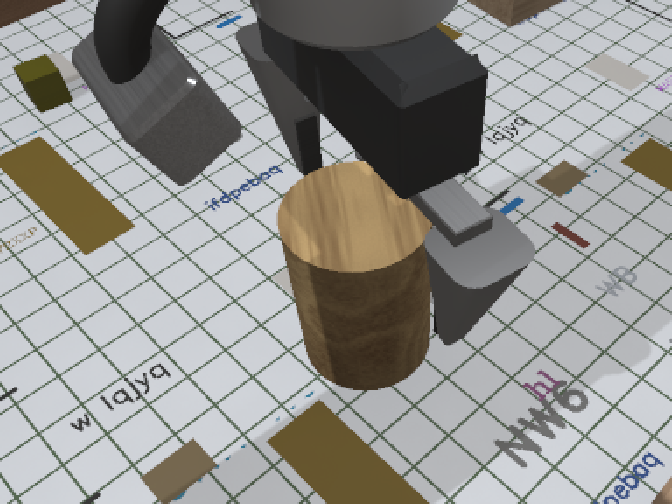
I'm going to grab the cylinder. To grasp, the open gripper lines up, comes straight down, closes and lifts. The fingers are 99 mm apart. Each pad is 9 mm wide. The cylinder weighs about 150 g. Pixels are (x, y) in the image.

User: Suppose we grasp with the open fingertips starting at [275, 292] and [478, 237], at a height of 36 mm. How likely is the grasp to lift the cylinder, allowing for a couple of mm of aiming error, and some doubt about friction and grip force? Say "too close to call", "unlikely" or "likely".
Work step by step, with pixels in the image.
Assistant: Way in: clear.
The fingers overlap it by 48 mm from their tips.
Width at the pads: 57 mm
Once gripped, the pads press on it about 20° from head-on.
Weight: about 150 g
Center of mass: [362, 282], 12 mm horizontally from the middle of where it's gripped
The pads can hold that.
Answer: likely
